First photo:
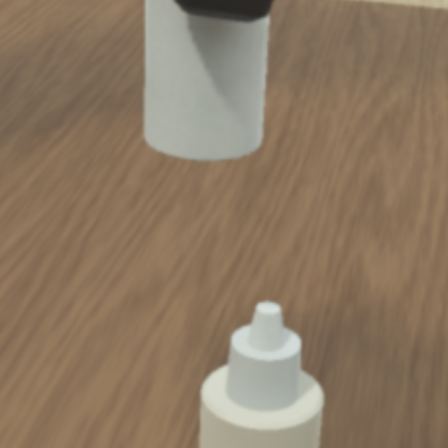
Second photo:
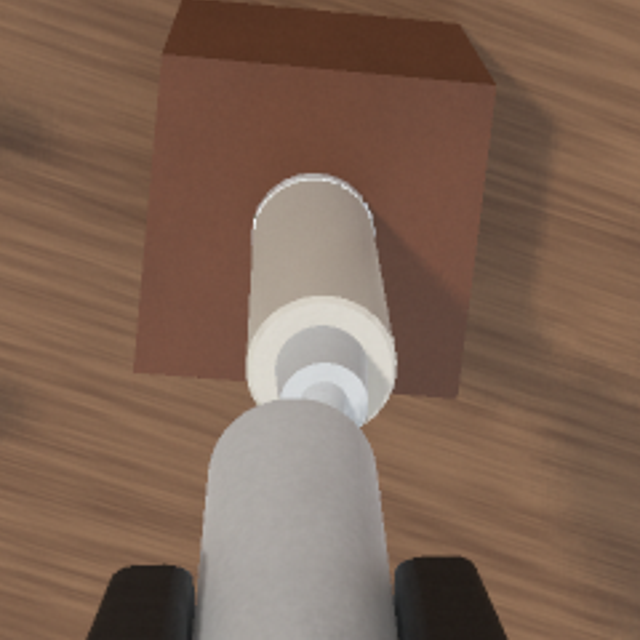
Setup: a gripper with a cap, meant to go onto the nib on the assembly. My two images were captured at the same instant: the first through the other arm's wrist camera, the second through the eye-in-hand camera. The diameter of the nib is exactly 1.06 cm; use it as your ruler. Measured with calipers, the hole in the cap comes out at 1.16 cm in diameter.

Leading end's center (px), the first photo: (203, 139)
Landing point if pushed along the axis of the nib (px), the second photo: (290, 337)
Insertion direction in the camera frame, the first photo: [-0.05, 0.86, 0.50]
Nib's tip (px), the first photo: (268, 307)
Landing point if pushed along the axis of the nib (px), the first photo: (196, 324)
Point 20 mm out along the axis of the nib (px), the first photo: (277, 170)
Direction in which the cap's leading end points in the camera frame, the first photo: [-0.05, 0.86, 0.50]
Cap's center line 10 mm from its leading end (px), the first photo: (206, 58)
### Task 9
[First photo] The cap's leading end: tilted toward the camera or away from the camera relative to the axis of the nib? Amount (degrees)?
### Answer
0°
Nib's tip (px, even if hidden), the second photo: (325, 430)
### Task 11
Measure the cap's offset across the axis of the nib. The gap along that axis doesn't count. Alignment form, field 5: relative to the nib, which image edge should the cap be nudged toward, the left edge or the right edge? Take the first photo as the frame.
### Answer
Right edge
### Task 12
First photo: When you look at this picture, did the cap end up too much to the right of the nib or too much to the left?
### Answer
left
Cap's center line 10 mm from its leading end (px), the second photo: (293, 547)
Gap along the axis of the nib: 25.7 mm
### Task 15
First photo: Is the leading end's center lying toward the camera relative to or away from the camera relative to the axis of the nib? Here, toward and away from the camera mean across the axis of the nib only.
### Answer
Toward
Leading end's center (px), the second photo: (292, 475)
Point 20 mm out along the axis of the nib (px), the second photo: (332, 546)
